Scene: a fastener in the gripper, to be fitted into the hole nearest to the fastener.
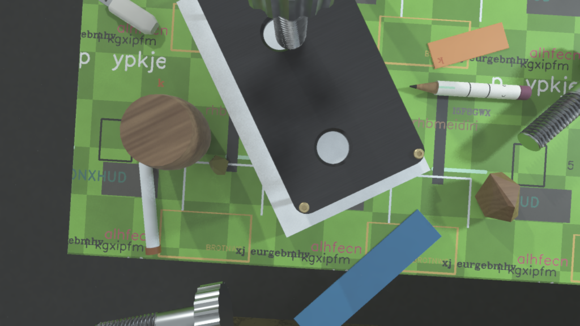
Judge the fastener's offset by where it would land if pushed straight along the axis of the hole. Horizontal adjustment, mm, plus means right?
-7 mm
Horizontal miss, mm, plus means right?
7 mm
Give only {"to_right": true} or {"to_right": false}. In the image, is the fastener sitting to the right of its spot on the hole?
{"to_right": true}
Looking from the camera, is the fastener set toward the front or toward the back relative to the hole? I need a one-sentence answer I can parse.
It is set toward the front.
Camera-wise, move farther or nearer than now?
Farther
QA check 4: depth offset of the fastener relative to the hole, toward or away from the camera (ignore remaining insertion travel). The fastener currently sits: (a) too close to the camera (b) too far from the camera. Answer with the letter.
a
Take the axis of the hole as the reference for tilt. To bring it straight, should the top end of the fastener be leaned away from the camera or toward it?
Lean it 2 degrees away from the camera.
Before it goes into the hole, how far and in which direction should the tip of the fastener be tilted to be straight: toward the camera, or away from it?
2° toward the camera
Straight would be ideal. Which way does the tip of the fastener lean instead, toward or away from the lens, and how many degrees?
Away from the lens, 2°
